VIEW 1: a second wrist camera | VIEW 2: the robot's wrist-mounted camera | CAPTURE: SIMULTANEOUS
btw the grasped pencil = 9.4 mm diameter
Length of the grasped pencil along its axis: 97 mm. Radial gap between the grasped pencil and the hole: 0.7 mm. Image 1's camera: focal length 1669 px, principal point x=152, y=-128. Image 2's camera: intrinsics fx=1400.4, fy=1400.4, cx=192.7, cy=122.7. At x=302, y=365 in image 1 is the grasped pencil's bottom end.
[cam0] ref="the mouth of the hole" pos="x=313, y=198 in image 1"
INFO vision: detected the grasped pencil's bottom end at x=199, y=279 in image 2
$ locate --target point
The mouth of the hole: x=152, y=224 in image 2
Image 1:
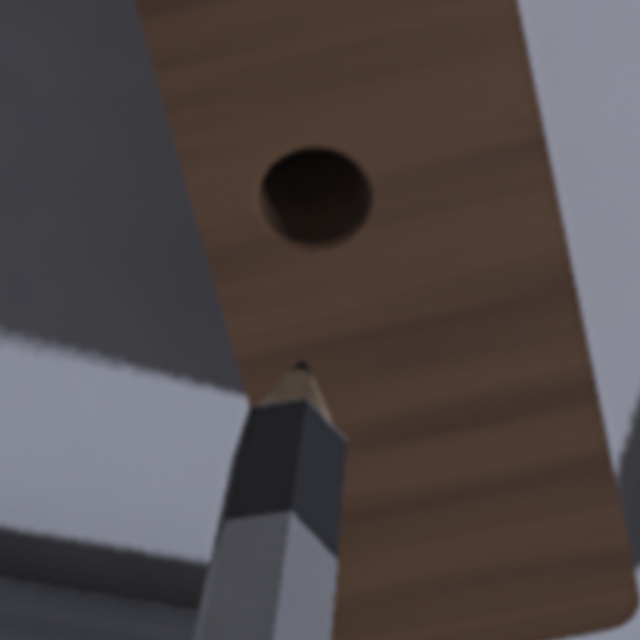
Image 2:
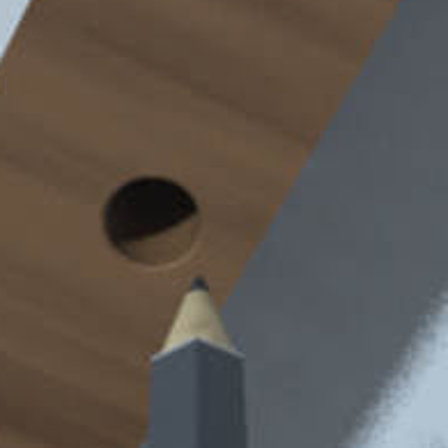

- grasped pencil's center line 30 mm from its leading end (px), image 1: x=273, y=557
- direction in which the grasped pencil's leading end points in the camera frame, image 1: [0.16, -0.17, 0.97]
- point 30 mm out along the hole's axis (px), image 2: x=139, y=348
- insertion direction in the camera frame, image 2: [0.01, -0.32, 0.95]
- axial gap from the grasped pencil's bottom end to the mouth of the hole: 20.0 mm
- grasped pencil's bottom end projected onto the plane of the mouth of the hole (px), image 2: x=200, y=204
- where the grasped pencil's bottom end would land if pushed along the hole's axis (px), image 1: x=287, y=246
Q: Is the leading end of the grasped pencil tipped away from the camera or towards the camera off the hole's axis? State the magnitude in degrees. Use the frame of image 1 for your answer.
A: away, 9.8 deg
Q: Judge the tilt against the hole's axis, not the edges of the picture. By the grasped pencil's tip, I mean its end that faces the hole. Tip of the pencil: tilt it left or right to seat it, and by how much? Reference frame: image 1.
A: Left by 6.9°
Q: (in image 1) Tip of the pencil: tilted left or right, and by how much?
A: Right by 6.9°
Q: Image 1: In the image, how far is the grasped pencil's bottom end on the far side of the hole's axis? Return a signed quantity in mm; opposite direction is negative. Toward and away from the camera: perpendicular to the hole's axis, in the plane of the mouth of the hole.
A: 5.0
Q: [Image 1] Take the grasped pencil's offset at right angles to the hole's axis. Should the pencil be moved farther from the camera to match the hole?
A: No
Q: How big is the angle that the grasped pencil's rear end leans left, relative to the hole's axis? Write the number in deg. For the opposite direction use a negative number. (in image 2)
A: -1.1
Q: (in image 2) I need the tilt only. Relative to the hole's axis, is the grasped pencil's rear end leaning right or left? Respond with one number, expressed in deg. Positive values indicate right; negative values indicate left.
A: 1.1
